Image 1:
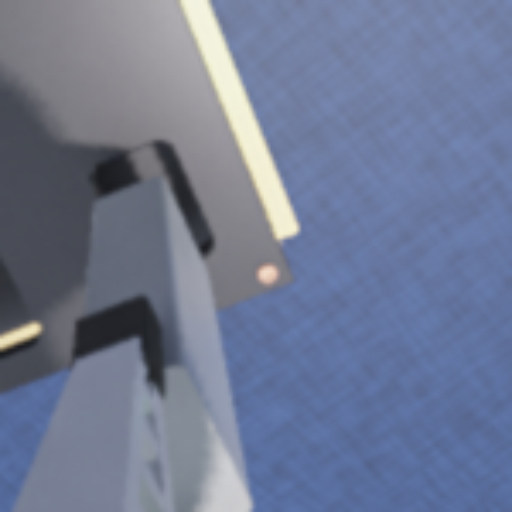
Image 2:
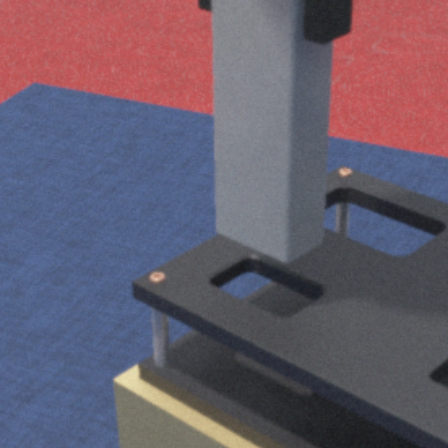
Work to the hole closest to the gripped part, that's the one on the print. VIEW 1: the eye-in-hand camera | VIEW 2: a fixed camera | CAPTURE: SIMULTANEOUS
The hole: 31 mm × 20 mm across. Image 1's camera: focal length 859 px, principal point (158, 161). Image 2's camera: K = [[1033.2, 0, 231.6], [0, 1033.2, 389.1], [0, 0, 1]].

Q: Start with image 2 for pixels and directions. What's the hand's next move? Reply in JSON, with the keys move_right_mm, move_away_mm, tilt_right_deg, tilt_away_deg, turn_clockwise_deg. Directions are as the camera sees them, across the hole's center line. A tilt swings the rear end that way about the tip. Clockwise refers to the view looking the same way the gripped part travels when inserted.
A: {"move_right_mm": -0.6, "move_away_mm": -0.6, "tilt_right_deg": 0, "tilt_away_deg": 0, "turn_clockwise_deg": 0}
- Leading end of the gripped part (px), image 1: (152, 242)
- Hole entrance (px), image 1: (153, 211)
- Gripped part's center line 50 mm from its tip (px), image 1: (160, 373)
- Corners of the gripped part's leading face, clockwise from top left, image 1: (90, 202), (162, 173), (210, 279), (141, 306)
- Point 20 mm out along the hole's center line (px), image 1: (156, 248)
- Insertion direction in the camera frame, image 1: [-0.03, -0.34, 0.94]
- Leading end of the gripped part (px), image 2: (269, 235)
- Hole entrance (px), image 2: (266, 284)
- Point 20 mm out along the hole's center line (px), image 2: (267, 224)
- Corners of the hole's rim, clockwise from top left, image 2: (204, 279), (248, 253), (329, 289), (285, 318)
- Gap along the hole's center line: 15.9 mm
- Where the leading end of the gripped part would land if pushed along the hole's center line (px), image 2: (268, 283)
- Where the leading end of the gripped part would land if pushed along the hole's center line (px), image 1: (150, 212)
